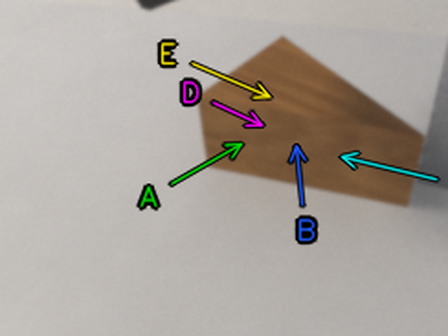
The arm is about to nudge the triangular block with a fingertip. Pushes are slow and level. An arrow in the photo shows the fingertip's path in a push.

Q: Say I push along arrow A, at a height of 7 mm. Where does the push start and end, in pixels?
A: From (171, 184) to (241, 144)

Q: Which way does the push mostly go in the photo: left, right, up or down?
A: right

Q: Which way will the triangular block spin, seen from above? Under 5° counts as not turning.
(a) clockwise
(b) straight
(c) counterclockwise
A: a
